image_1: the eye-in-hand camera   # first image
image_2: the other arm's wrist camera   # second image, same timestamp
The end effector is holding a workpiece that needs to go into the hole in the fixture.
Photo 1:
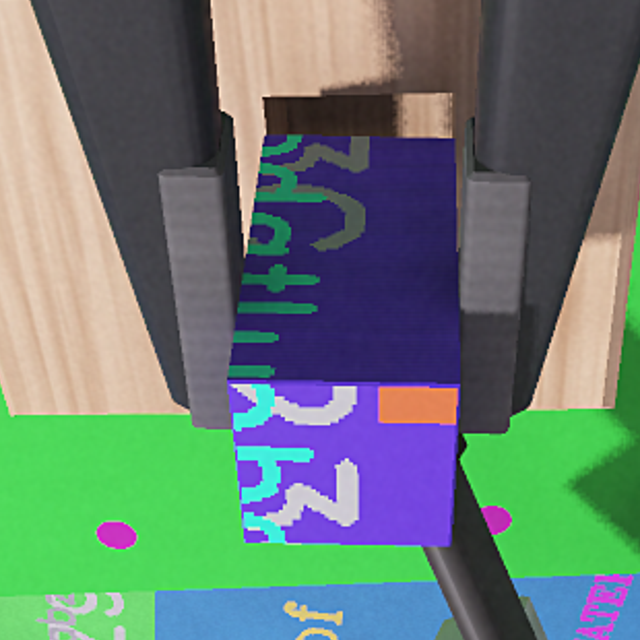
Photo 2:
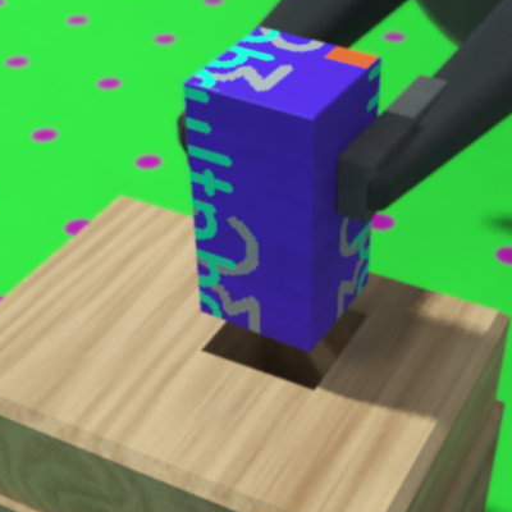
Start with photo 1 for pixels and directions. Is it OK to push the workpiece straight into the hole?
Not yet. Twist the workpiece 2 deg anticlockwise, as seen from its rear end. Then guide it straight in.
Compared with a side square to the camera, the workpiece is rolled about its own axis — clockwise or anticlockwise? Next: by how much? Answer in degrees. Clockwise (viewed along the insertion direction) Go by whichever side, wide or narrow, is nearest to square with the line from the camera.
Anticlockwise, 4 deg
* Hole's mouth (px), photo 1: [362, 181]
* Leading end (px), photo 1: [360, 218]
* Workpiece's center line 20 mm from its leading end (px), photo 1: [353, 340]
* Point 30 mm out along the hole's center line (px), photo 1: [352, 360]
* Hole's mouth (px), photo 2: [286, 332]
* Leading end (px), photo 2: [285, 297]
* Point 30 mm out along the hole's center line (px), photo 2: [285, 167]
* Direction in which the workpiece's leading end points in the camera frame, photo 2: [-0.01, 0.76, 0.65]
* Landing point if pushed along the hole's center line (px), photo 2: [286, 332]
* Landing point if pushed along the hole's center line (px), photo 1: [362, 181]
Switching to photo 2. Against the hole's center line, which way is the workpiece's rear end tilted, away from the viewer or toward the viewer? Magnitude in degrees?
0 deg
